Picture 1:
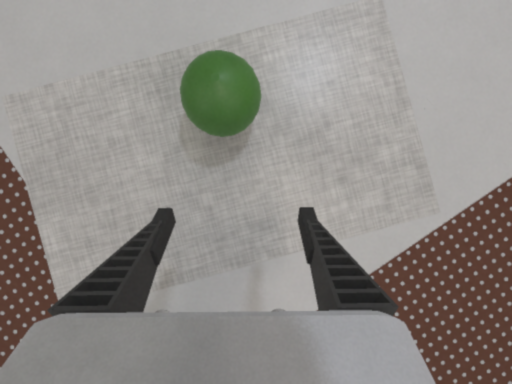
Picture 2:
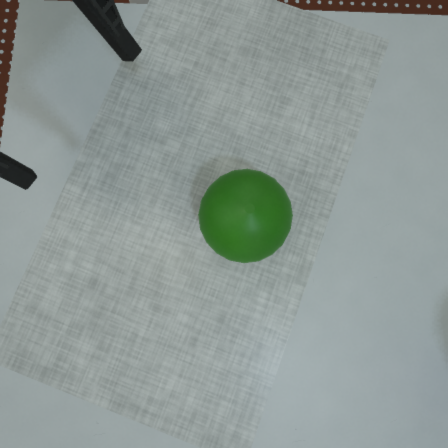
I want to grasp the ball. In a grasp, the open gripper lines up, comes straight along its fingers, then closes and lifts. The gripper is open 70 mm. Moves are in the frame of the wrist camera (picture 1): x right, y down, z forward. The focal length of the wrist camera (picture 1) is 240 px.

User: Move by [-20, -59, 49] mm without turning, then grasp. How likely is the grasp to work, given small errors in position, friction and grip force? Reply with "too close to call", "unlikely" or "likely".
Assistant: unlikely

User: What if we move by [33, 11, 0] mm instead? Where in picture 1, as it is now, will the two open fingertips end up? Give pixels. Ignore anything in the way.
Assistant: [233, 233] and [356, 233]

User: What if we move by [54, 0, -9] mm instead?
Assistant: [271, 216] and [403, 215]
